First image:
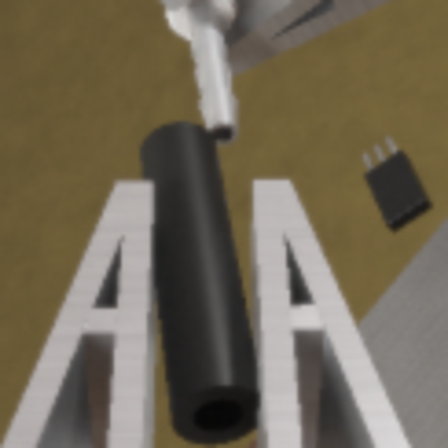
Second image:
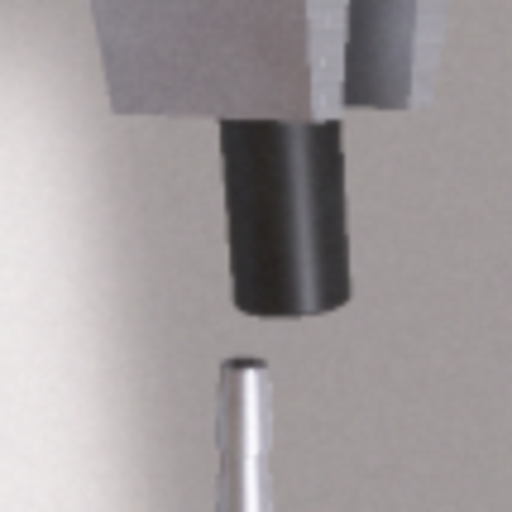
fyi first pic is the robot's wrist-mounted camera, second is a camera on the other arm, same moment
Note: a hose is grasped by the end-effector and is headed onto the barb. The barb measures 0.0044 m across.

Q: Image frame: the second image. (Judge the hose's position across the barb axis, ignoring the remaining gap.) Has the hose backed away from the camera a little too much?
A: Yes
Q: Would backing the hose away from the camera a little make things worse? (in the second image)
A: Yes
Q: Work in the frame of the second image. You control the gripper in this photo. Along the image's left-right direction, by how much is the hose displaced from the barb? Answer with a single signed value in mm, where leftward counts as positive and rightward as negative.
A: -4 mm
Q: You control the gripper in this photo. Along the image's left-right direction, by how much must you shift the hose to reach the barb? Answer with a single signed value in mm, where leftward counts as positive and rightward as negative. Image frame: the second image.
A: +4 mm
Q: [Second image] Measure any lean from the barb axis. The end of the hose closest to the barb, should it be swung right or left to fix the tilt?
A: It should be swung left.
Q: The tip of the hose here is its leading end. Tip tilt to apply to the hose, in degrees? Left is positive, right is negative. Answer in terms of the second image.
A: +4°
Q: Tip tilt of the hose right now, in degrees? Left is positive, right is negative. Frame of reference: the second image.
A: -4°
